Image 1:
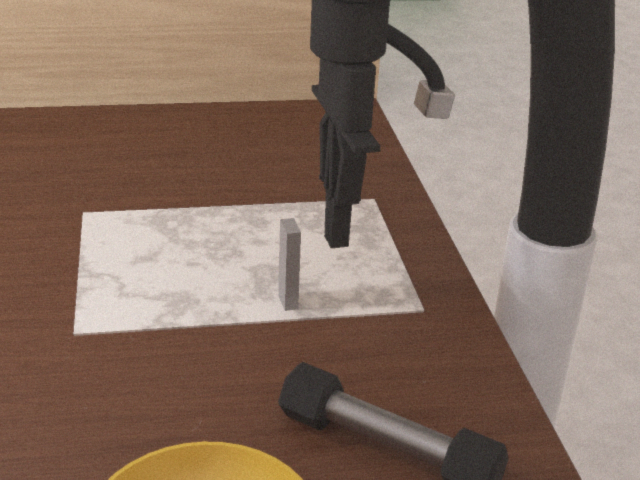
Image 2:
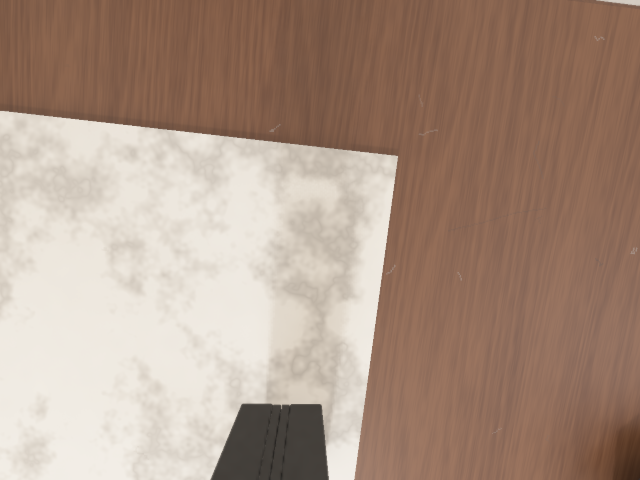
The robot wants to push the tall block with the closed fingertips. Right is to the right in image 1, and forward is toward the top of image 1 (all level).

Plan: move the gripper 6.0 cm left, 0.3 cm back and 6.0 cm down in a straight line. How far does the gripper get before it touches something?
About 3.9 cm
